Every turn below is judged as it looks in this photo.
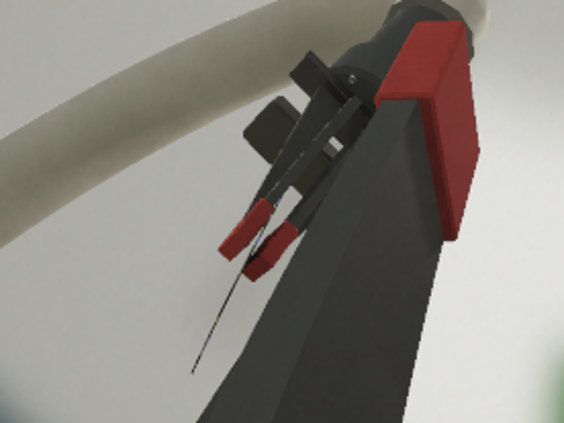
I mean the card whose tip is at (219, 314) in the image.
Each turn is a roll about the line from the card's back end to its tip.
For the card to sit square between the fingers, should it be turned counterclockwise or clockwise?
clockwise
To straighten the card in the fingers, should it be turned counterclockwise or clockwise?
clockwise
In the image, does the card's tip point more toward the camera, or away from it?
toward
